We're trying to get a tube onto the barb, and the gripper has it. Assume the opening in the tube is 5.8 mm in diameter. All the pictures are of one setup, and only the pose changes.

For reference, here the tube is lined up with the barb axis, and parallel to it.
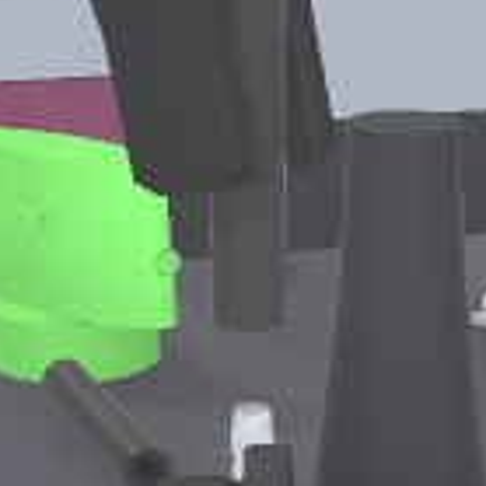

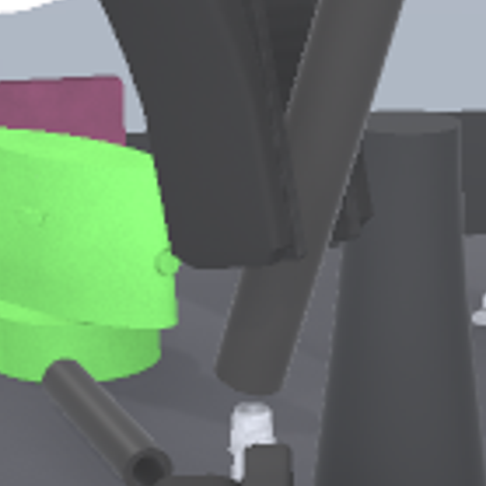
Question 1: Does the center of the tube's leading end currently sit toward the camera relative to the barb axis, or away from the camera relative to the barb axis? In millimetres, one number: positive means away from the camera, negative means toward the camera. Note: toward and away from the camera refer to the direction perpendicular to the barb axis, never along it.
1
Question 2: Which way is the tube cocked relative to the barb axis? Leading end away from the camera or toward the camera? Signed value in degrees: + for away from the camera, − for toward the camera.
14
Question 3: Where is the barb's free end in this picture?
[251, 408]
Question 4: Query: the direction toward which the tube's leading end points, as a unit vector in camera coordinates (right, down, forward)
[-0.30, 0.79, 0.54]
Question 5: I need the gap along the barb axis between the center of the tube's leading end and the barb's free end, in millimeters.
4

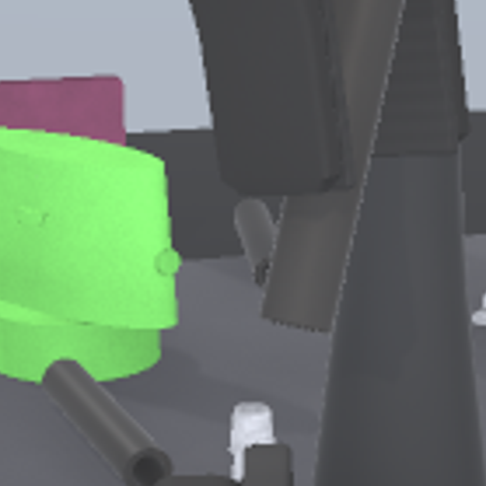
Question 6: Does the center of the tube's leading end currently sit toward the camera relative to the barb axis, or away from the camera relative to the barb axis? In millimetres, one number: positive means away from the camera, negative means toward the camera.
-4
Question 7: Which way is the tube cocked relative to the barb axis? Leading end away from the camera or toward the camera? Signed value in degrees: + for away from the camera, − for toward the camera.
-19
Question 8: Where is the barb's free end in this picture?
[251, 408]
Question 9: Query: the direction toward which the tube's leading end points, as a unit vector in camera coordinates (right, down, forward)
[-0.22, 0.98, 0.04]
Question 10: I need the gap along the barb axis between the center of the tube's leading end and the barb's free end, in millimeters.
11

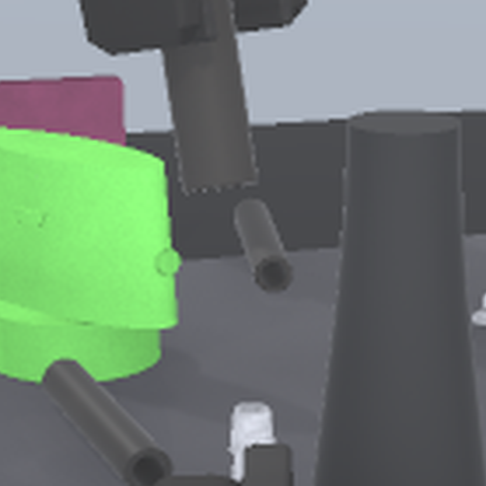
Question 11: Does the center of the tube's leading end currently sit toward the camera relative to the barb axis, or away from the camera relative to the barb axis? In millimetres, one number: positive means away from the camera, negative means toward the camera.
2
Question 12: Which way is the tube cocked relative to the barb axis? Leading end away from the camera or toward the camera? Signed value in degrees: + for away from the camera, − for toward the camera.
-15
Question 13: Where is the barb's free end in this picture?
[251, 408]
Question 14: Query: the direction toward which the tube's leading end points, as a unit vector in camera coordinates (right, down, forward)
[0.13, 0.98, 0.13]
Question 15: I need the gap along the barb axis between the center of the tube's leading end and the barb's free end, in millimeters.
26

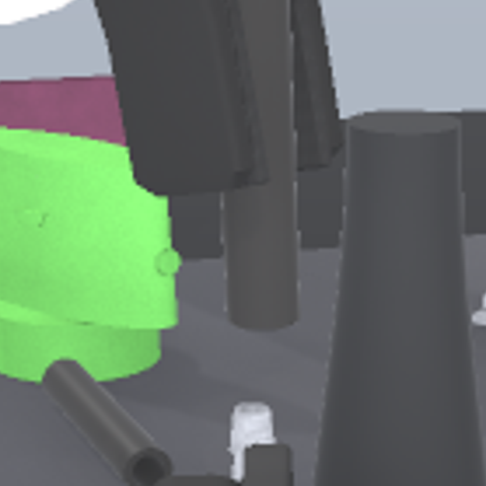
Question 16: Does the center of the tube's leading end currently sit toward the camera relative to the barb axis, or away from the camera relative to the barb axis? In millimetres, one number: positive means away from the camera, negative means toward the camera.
2
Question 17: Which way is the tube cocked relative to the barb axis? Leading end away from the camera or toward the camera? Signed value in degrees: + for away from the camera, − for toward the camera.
2
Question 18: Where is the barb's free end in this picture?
[251, 408]
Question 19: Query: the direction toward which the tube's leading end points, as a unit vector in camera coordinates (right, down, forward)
[0.00, 0.91, 0.42]
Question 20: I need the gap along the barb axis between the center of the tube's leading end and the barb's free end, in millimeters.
10

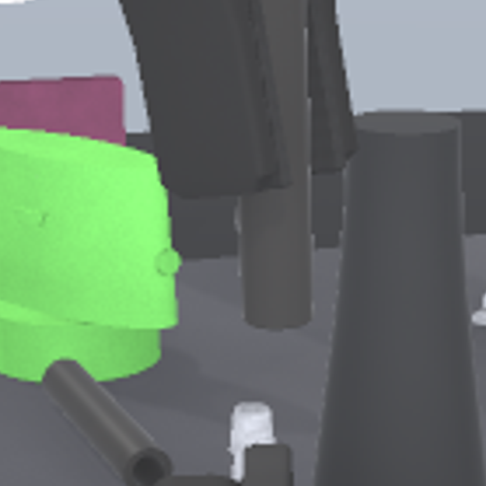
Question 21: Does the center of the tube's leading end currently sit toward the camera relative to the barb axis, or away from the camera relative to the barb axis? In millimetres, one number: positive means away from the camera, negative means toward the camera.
9
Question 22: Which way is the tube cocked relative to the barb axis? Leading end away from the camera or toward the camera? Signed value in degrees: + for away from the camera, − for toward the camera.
0
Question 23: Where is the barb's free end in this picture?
[251, 408]
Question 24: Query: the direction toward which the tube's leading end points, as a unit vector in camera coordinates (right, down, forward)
[0.00, 0.92, 0.39]
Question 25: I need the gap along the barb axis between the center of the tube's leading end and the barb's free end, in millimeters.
8

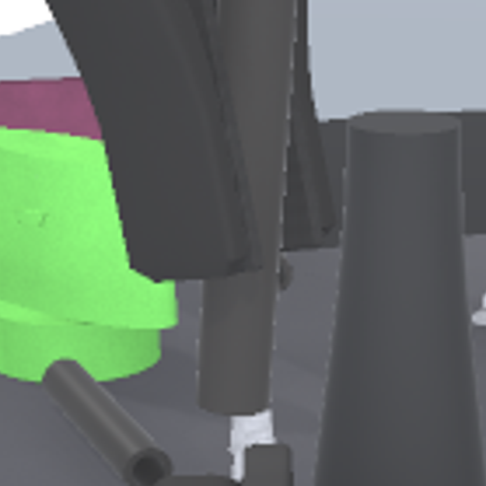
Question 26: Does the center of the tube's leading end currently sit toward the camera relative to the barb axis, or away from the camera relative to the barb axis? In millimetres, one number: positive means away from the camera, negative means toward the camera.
-3
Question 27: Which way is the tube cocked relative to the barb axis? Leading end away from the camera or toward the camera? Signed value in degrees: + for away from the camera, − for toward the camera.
-1
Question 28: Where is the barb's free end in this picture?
[251, 408]
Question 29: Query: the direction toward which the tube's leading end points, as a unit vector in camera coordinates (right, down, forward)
[-0.10, 0.93, 0.35]
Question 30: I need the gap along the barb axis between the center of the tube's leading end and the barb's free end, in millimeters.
1
